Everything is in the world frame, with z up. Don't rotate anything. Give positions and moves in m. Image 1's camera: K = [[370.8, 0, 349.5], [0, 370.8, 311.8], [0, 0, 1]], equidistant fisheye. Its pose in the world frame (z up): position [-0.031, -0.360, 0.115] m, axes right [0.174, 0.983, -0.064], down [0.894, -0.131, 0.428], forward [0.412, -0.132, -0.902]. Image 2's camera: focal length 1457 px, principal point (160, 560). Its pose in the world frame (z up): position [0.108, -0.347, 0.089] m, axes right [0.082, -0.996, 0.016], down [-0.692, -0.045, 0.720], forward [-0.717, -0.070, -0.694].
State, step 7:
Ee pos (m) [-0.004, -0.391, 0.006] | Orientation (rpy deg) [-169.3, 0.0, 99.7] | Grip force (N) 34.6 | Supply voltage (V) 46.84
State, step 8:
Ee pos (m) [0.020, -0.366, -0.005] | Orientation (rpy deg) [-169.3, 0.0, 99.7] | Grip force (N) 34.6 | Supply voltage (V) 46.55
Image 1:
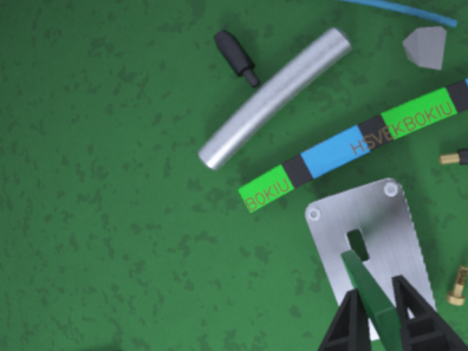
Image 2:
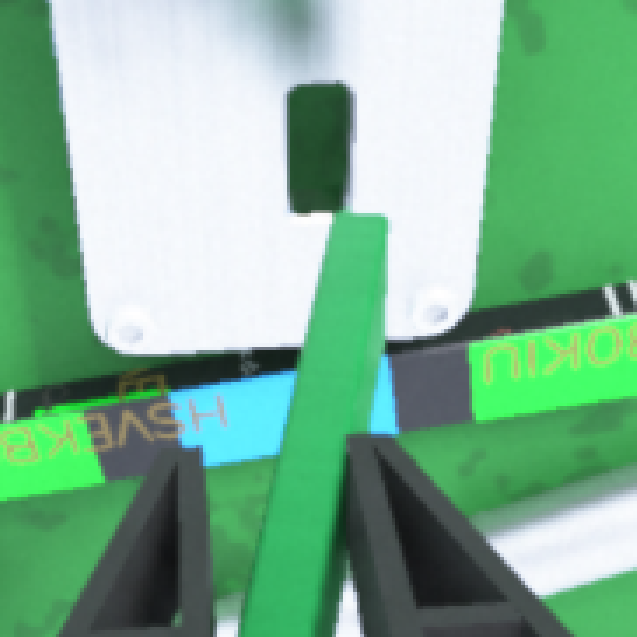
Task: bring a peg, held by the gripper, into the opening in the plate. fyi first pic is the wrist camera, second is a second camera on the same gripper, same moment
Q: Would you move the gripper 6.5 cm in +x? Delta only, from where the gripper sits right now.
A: [0.065, 0.000, 0.000]
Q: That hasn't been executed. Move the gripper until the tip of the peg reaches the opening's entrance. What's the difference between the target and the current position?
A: [-0.002, 0.002, -0.027]
